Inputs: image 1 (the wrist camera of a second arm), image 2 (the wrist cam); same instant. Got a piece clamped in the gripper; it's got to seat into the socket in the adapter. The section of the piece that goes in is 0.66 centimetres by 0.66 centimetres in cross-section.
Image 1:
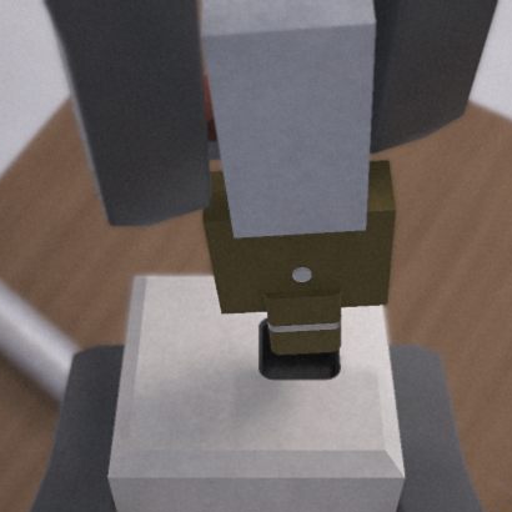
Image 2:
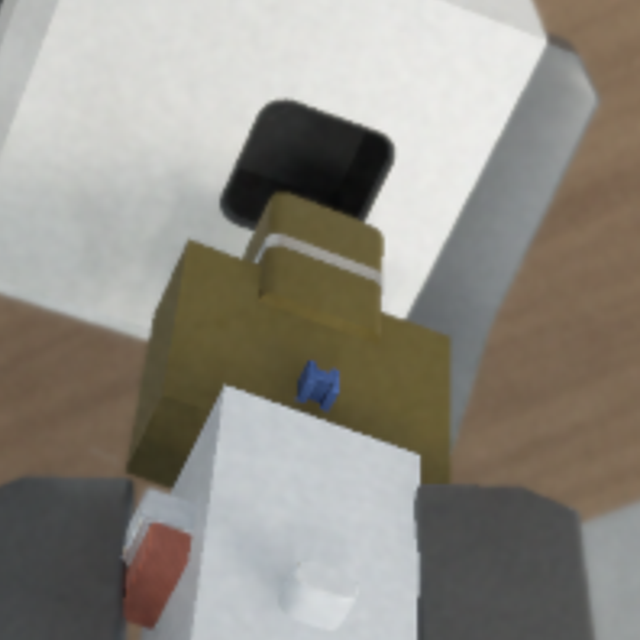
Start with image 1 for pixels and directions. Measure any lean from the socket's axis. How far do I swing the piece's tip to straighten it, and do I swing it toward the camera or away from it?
7.4°, toward the camera

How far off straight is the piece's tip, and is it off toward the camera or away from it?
7.4°, away from the camera

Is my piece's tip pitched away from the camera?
Yes.

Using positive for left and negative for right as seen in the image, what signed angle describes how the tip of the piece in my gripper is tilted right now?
-3.9°

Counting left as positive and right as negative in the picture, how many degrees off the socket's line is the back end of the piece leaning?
3.9°

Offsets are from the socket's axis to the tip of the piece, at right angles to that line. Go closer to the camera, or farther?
Farther.

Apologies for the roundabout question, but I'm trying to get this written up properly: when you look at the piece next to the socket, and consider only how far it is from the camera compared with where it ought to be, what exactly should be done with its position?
Move it farther from the camera

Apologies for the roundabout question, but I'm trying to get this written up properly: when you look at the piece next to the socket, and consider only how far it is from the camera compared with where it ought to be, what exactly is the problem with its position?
It's too close to the camera

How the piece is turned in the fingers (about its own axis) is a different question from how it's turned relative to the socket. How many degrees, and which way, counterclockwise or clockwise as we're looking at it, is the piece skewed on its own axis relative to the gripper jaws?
21.2 degrees clockwise

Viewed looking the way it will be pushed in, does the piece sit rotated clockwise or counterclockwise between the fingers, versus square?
clockwise
